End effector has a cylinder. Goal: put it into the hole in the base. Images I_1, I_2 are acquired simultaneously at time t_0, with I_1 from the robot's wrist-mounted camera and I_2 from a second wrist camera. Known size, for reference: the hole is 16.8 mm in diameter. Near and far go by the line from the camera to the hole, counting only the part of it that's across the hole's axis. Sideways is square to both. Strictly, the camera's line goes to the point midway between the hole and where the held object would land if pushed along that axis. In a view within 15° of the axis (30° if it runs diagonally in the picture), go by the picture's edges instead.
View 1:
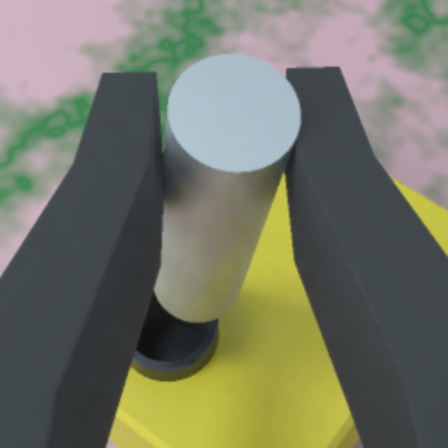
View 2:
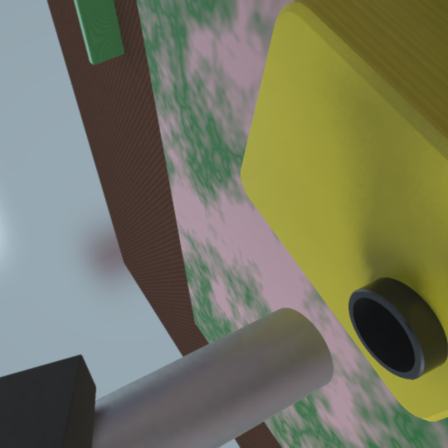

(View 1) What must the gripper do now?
Swing the cylinder's back end 5° to the left and 9° further from the camera, pivoting on its leading end. Shift the cylinder 6.8 mm to the left. Then guide it straight in.
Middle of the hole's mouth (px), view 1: (167, 322)
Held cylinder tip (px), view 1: (197, 279)
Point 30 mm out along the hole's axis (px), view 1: (155, 252)
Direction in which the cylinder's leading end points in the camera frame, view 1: [-0.13, 0.41, 0.90]
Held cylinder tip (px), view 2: (301, 346)
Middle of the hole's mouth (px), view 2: (381, 334)
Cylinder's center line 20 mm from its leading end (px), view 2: (218, 391)
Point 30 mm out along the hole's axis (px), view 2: (258, 400)
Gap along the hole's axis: 18.2 mm
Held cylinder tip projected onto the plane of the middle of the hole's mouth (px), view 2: (376, 307)
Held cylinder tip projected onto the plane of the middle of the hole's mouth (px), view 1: (201, 319)
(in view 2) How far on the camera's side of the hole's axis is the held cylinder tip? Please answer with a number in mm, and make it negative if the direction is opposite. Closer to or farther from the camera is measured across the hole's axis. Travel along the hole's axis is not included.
4.5
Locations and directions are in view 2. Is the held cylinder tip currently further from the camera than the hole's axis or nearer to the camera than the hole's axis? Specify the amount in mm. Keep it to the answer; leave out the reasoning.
4.5 mm nearer
